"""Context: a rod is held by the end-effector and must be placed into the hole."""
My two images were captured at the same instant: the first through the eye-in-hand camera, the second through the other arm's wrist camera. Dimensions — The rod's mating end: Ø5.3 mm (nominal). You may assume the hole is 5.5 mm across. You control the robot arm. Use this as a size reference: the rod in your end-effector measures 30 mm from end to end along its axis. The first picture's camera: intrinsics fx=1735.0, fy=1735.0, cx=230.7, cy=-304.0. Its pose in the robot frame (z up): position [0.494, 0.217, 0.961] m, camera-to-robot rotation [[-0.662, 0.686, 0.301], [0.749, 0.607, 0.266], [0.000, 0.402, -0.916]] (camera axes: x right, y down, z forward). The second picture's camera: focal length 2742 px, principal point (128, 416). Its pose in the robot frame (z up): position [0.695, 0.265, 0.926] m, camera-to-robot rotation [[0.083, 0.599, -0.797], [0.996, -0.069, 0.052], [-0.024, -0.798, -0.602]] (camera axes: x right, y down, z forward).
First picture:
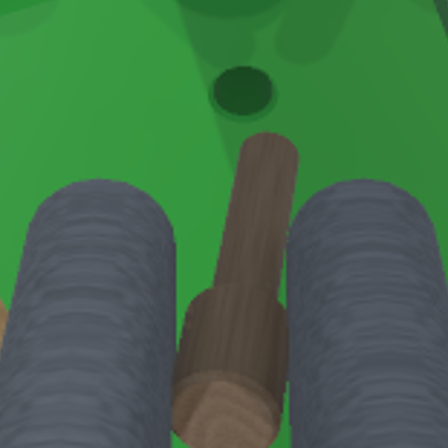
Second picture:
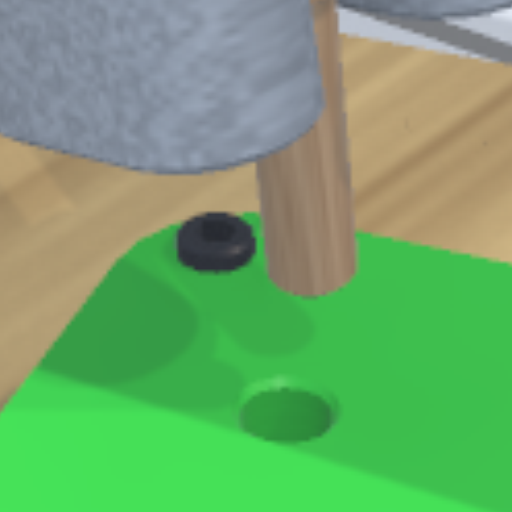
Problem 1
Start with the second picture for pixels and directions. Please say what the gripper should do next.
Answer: Swing the rod's back end 5° right and 6° away from the camera, pivoting on its tip. Move the rod 1 mm left and 2 mm toward the camera. Then push it straight in.
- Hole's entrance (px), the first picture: (243, 94)
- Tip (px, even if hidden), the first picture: (270, 151)
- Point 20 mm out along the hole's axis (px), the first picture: (244, 244)
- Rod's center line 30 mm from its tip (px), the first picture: (223, 415)
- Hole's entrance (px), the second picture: (286, 409)
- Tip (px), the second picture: (313, 275)
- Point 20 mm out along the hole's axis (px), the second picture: (290, 114)
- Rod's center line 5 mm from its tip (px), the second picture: (306, 206)
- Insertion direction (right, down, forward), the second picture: [0.02, 0.80, 0.60]
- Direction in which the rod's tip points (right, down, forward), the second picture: [0.12, 0.73, 0.67]
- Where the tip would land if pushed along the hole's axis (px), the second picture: (310, 391)
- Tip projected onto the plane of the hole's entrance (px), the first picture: (268, 93)
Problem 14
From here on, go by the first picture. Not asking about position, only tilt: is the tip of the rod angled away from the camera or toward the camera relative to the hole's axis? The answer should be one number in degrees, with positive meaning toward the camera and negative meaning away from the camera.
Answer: -1
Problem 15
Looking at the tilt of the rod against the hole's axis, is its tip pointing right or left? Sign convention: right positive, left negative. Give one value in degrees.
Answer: 8
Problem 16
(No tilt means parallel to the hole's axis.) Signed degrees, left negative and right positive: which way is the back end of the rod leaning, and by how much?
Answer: -8°
